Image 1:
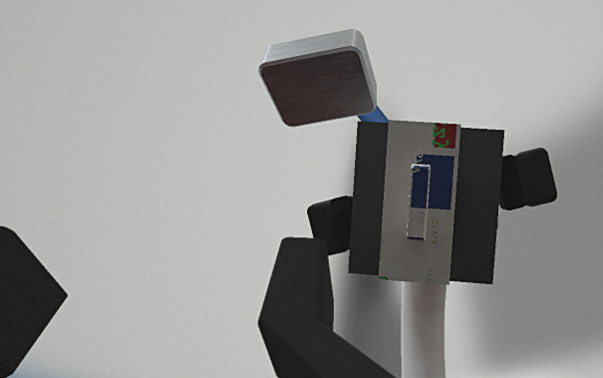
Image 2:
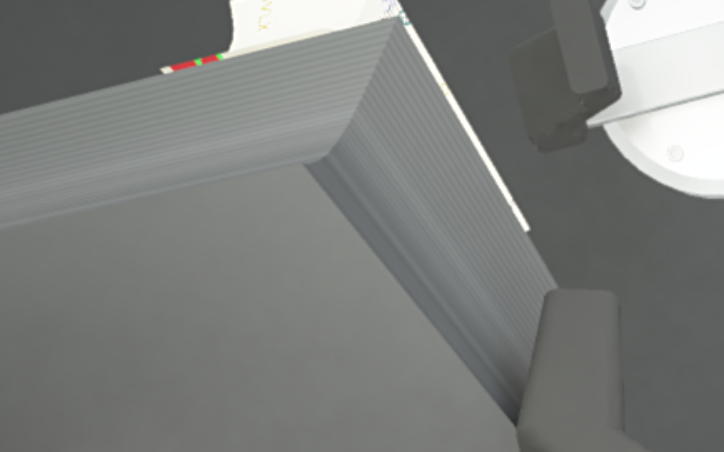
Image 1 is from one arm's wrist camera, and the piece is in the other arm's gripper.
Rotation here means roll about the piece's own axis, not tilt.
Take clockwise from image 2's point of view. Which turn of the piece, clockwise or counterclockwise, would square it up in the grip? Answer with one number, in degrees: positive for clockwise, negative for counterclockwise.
+17.7

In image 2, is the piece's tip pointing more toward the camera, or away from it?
Away

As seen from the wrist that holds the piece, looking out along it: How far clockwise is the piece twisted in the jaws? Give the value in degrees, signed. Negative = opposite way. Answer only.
-17.7

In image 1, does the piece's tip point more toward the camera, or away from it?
Toward

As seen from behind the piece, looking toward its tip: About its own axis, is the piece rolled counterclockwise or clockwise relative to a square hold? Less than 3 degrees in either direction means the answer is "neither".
Counterclockwise
